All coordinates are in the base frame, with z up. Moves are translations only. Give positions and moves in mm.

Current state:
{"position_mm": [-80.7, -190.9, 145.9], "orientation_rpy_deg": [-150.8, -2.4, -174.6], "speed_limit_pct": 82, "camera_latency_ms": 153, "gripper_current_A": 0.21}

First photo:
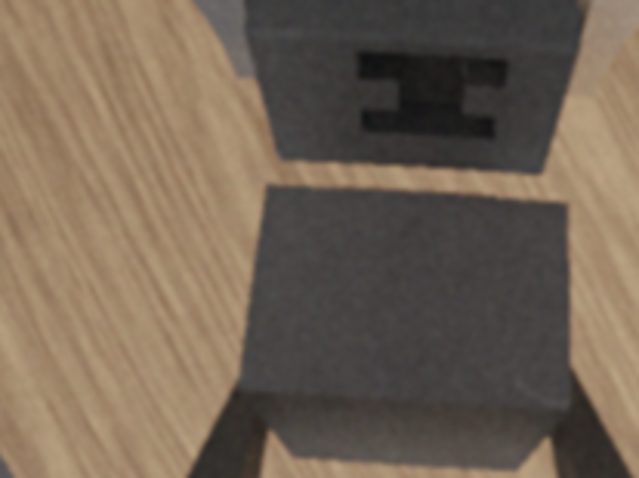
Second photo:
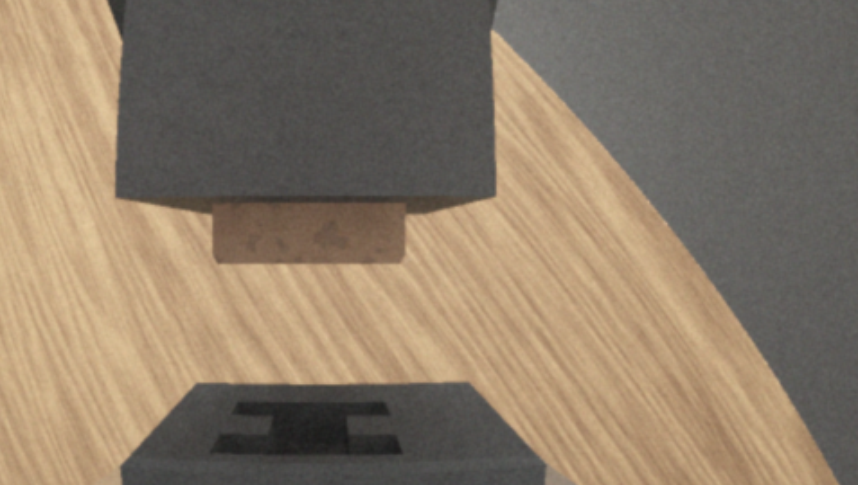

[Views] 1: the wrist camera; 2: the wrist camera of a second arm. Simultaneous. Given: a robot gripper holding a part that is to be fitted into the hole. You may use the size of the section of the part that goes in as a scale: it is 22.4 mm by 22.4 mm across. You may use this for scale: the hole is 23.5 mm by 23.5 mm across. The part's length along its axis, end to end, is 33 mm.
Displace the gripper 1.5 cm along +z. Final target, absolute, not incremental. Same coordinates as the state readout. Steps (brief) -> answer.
Now at [-80.7, -190.9, 145.9]
Move by [0.0, 0.0, 15.0]
x: -80.7 + 0.0 = -80.7
y: -190.9 + 0.0 = -190.9
z: 145.9 + 15.0 = 160.9
Answer: [-80.7, -190.9, 160.9]

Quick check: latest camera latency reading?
153 ms
